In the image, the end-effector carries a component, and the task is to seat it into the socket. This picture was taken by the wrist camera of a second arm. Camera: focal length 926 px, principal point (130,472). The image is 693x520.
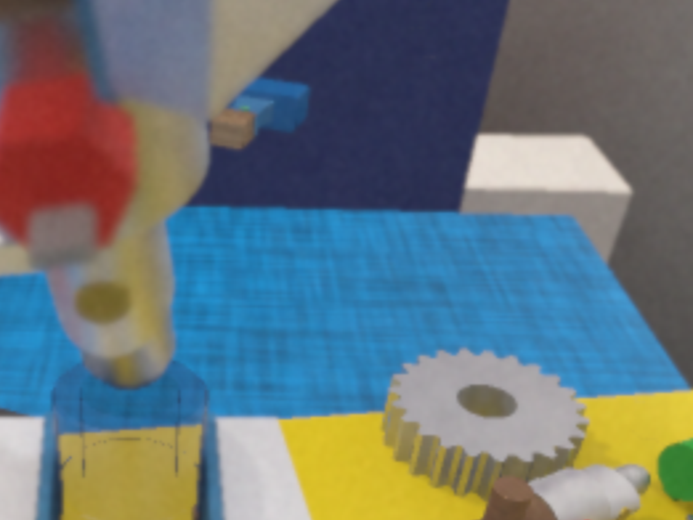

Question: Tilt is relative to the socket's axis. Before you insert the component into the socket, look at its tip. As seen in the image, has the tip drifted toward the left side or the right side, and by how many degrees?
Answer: The right side, 9 degrees
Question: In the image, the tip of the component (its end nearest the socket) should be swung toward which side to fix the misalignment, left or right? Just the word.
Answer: left
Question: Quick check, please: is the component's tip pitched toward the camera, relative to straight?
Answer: No
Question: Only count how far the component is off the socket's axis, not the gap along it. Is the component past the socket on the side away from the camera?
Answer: No
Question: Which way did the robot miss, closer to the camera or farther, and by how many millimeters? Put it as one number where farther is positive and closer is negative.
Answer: -3.4 mm
